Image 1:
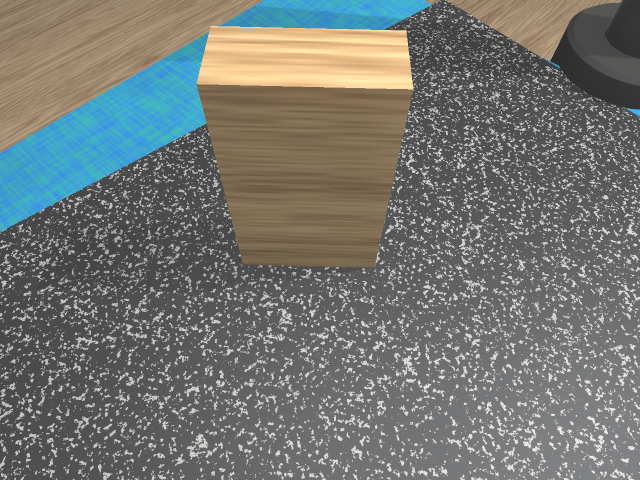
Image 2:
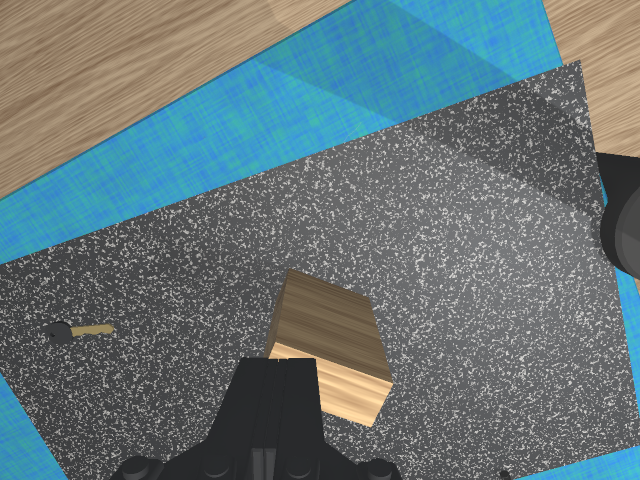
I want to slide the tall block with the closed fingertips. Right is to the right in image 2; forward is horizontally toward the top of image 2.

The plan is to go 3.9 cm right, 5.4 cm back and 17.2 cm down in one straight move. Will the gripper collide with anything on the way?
Yes
